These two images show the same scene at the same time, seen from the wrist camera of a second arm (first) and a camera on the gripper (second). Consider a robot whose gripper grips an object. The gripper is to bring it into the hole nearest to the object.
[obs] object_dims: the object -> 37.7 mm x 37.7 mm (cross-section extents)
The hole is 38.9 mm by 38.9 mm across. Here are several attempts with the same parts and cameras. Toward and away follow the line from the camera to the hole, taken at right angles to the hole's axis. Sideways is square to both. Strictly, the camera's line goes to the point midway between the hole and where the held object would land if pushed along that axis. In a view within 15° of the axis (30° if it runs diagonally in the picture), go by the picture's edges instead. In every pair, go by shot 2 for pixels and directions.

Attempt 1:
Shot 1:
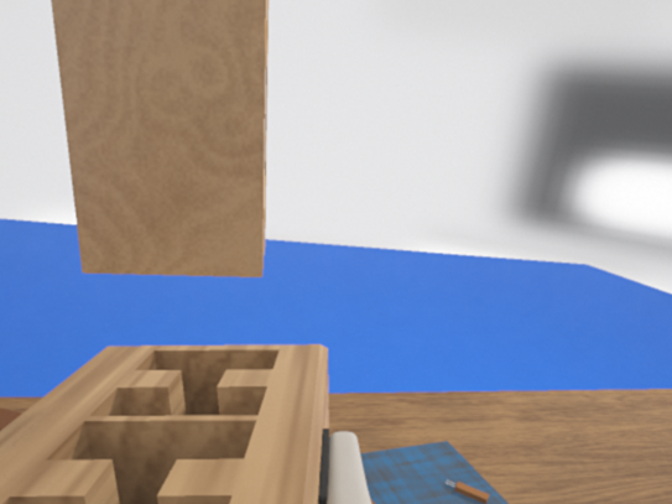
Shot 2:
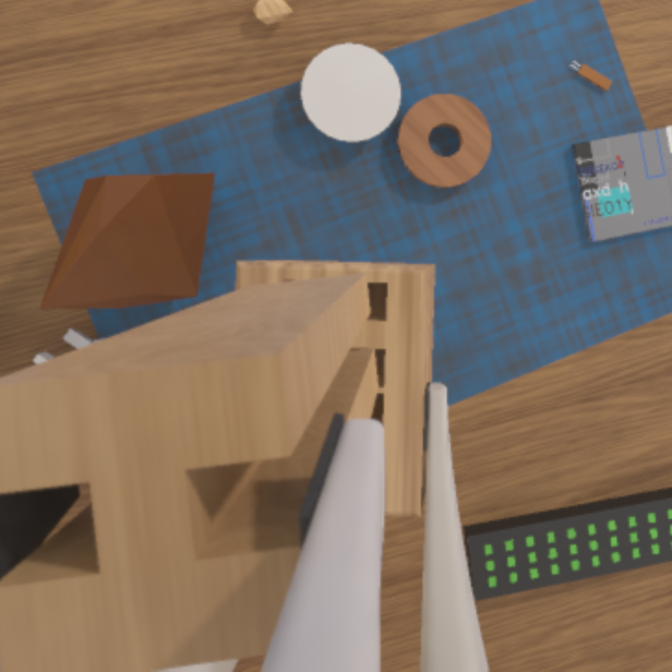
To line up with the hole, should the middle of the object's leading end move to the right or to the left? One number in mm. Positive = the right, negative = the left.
-0.1
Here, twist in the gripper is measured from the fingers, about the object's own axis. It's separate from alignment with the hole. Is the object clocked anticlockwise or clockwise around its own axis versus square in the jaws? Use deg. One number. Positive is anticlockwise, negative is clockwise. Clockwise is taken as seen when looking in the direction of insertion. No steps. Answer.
8
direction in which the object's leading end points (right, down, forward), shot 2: [-0.07, -0.01, 1.00]

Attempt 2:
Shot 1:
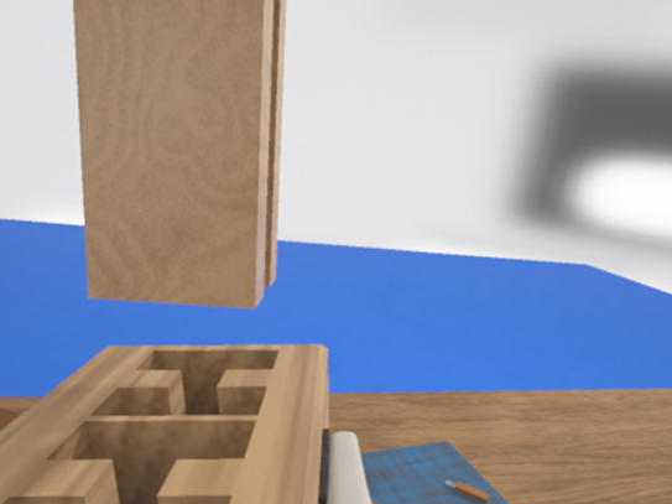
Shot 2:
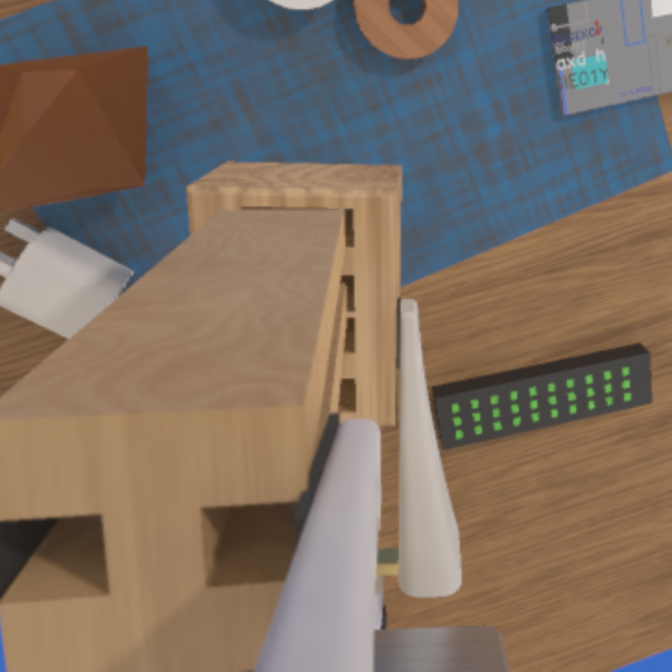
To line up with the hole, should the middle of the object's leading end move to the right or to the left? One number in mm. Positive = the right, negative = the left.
2.8
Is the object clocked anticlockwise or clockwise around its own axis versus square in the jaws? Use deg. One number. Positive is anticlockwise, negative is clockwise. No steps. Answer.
0
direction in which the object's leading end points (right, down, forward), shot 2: [-0.14, -0.20, 0.97]

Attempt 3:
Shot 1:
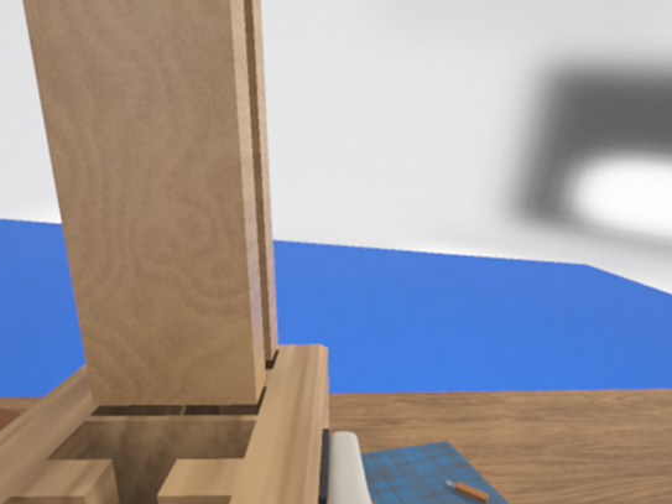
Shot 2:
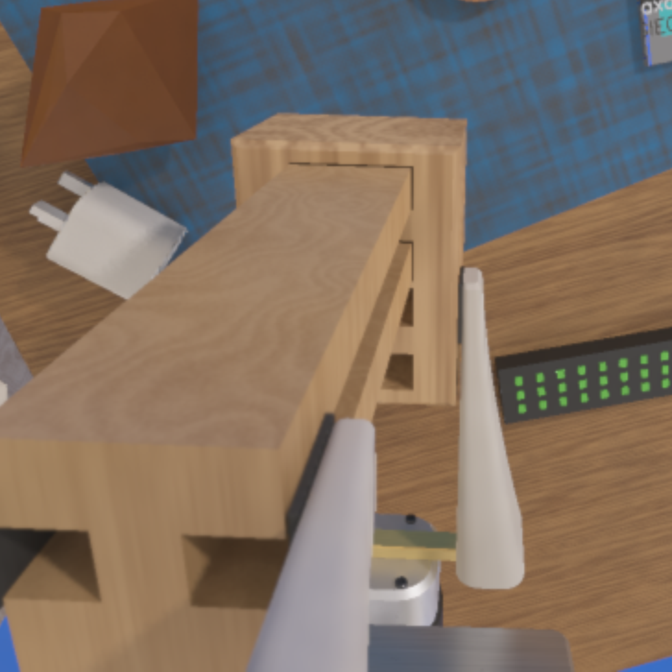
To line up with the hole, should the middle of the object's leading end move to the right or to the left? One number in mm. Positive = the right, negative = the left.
-0.2
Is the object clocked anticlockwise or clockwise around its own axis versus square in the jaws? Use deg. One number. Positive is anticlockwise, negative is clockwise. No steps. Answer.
0
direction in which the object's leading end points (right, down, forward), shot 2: [0.03, -0.32, 0.95]

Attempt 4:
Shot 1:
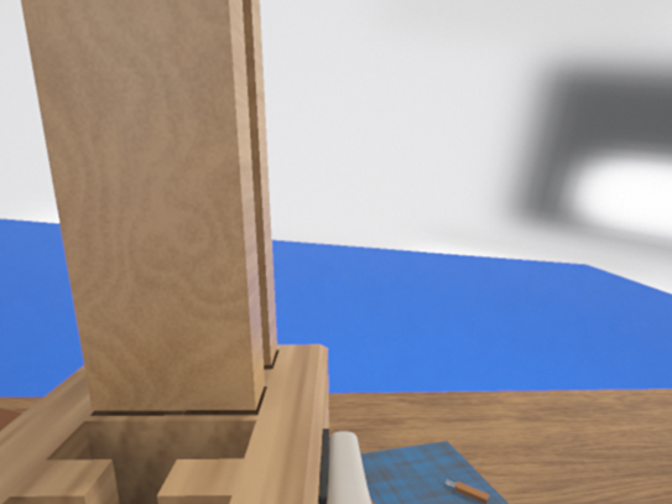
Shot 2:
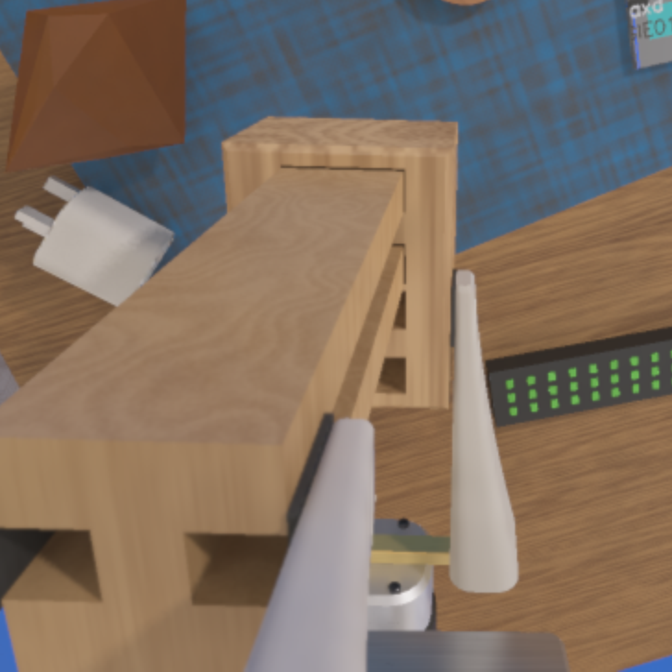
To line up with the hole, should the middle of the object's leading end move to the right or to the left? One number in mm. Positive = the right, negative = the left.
0.0
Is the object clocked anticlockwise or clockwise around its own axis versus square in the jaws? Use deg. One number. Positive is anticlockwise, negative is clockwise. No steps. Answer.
0
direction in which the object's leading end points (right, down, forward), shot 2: [0.01, -0.31, 0.95]
